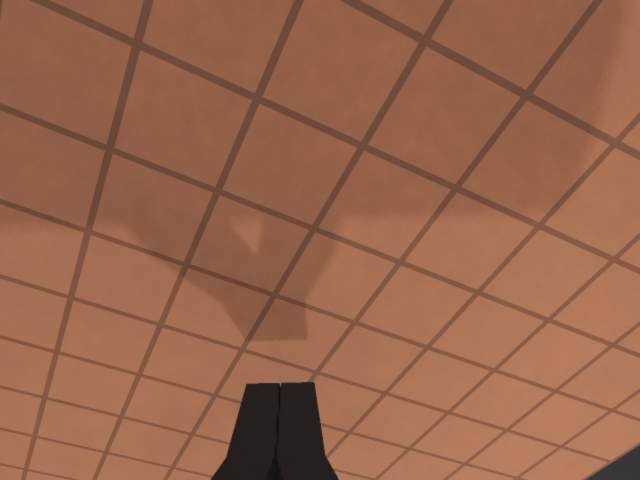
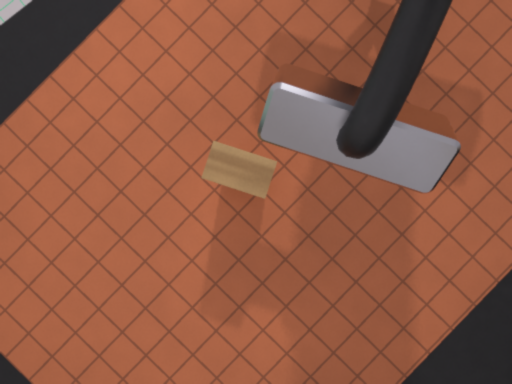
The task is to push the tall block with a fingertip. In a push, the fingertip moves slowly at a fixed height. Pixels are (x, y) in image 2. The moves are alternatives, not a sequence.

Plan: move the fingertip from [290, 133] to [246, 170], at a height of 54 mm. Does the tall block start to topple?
Yes

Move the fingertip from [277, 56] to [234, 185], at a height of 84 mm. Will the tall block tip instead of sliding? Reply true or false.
true
